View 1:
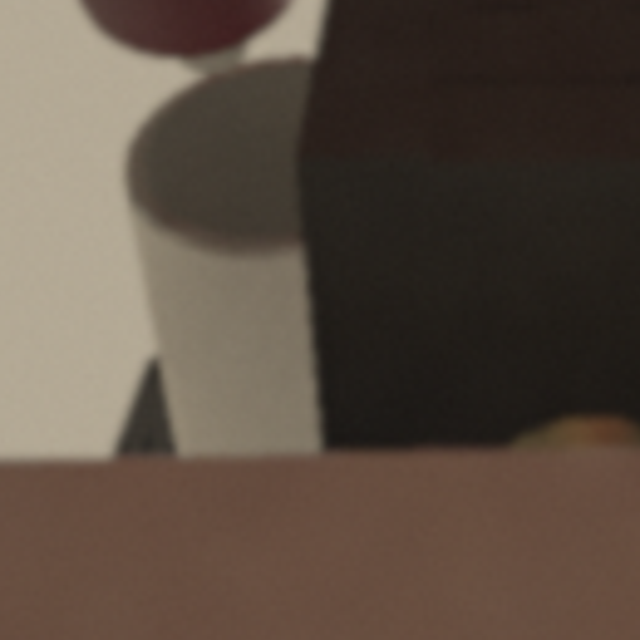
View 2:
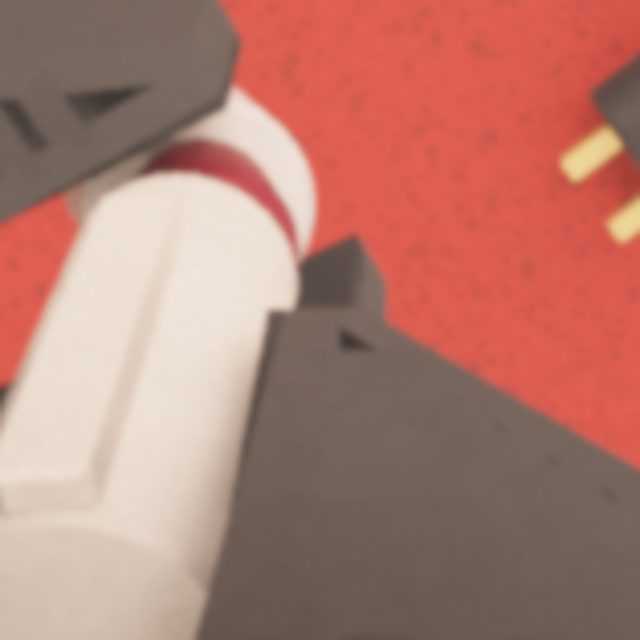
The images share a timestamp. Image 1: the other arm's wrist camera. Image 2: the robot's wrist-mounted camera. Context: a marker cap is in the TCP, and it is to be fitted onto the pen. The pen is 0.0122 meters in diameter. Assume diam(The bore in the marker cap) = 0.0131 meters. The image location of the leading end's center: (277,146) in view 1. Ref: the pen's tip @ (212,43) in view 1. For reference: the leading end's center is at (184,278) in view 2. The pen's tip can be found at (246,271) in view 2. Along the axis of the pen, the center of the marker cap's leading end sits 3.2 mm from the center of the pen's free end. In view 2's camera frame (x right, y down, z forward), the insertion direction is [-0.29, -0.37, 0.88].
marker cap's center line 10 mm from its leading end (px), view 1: (300,296)

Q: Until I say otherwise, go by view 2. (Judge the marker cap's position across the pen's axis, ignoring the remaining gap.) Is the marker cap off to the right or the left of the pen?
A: It's off to the left.

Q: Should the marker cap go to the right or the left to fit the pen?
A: It should go to the right.

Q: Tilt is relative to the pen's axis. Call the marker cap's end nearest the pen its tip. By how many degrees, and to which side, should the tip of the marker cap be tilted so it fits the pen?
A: 16.9° to the left

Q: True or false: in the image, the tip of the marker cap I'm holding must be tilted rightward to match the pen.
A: False
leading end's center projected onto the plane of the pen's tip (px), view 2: (176,266)
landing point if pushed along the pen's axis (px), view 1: (269,110)

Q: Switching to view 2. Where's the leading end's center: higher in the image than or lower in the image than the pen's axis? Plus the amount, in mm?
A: 0.7 mm higher

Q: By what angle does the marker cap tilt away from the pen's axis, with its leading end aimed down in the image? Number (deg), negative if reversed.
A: -7.5

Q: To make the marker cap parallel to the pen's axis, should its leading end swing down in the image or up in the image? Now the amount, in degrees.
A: 7.5° down
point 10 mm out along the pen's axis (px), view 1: (238,151)
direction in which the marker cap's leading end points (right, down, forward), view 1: [-0.06, -0.85, -0.53]
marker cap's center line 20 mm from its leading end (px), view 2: (144,417)
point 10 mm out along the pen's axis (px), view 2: (277,311)
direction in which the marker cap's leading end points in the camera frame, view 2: [0.01, -0.50, 0.86]

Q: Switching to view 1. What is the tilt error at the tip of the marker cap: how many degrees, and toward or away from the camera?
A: 18.4° away from the camera

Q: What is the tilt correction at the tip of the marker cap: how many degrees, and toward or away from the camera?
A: 18.4° toward the camera
